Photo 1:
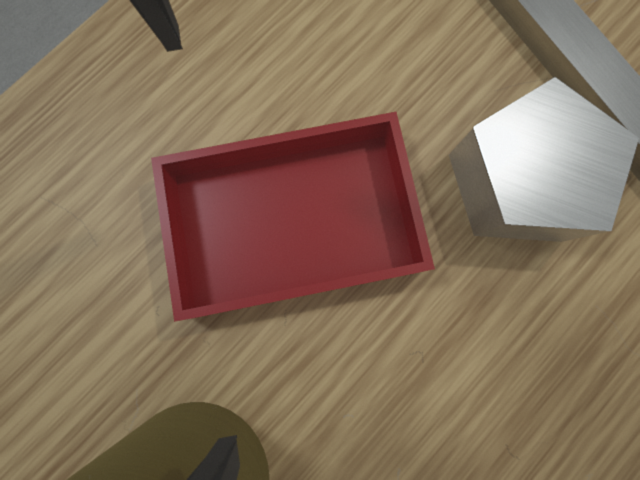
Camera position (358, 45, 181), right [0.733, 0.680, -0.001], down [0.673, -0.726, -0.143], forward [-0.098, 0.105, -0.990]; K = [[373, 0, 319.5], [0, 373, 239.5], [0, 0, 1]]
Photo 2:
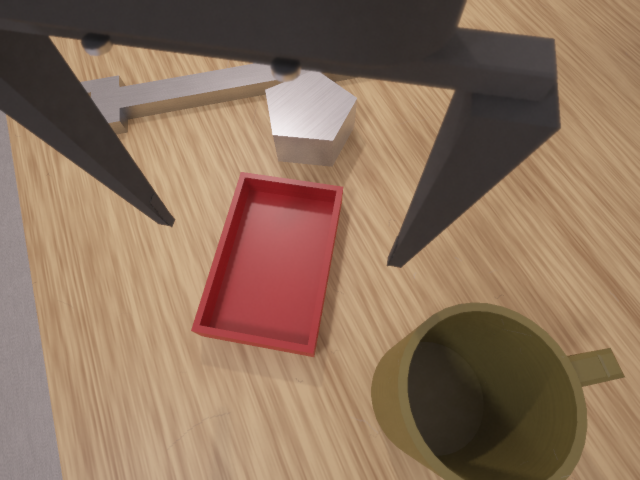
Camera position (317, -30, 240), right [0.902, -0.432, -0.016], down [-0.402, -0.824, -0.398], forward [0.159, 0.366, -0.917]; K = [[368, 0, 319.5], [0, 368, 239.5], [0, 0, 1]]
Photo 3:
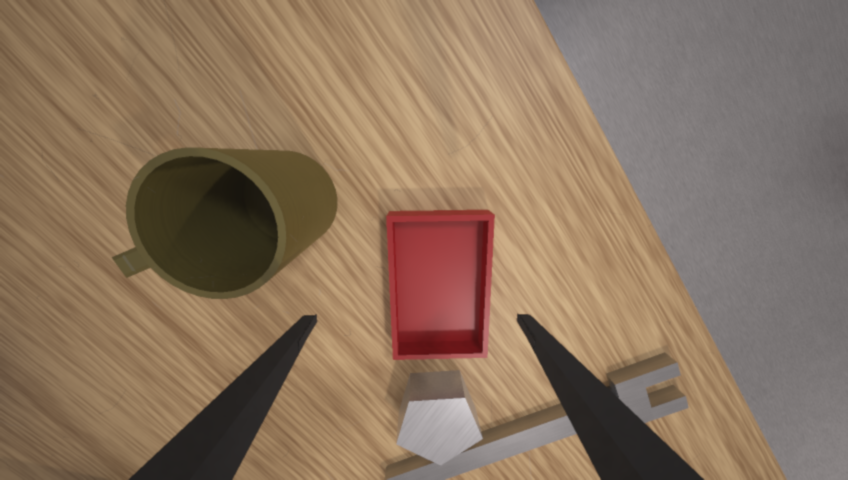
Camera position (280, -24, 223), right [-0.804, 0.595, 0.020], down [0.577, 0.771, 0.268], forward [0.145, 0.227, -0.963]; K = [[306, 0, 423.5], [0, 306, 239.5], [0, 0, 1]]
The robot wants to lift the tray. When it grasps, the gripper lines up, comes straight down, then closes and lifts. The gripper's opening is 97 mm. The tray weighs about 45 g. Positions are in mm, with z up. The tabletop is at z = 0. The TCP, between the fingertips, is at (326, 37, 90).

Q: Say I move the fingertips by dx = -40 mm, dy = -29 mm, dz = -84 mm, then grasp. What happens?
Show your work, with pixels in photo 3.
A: Open fingertips: (370, 196) and (506, 197)
Their height above the table: 6 mm
Way in: clear.
Between the pads: nothing. They close 8 mm to the side of it.
Answer: The fingers miss it, and close on air.

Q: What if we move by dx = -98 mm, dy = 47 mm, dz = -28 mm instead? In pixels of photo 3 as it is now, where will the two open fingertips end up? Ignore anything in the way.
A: (521, 257) and (691, 257)

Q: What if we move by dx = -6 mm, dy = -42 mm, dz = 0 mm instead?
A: (264, 243) and (479, 244)

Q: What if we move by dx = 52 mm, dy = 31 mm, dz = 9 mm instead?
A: (275, 427) and (468, 425)

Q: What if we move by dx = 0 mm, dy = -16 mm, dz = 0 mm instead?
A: (294, 293) and (498, 293)

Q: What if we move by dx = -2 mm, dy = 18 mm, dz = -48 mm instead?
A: (362, 298) and (511, 297)

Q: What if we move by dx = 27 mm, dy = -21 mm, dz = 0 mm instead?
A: (245, 317) and (447, 316)

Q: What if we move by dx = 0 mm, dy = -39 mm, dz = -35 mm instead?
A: (290, 237) and (462, 237)

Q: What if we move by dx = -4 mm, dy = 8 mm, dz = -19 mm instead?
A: (344, 306) and (520, 305)
